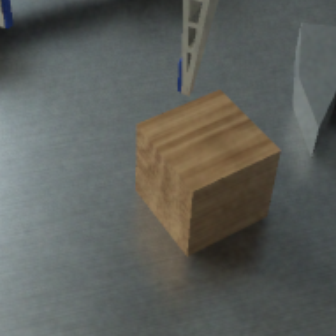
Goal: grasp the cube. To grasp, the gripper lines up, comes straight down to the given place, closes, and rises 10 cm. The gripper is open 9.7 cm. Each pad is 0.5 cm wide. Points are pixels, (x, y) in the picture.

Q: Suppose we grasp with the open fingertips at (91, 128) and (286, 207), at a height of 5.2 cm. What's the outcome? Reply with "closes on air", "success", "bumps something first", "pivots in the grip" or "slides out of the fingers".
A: closes on air
